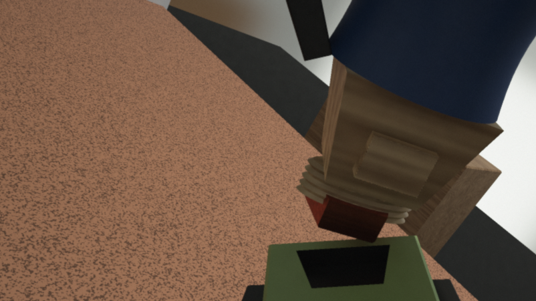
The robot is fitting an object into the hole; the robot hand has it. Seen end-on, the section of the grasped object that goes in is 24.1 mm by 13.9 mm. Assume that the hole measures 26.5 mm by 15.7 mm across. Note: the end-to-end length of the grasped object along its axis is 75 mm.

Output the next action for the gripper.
Swing the object's back end 24° left and 2° toward the camera, pivoting on its tip. Shift the object 13 mm toward the camera. Then guide it straight in.
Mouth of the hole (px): (345, 265)
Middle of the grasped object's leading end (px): (343, 222)
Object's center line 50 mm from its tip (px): (422, 55)
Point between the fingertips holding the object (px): (441, 21)
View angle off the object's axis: 61°
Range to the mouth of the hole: 12.6 cm
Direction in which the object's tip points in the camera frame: [-0.35, 0.82, 0.46]
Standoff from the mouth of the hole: 5 mm
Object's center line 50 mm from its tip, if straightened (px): (337, 43)
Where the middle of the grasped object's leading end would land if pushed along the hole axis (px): (344, 235)
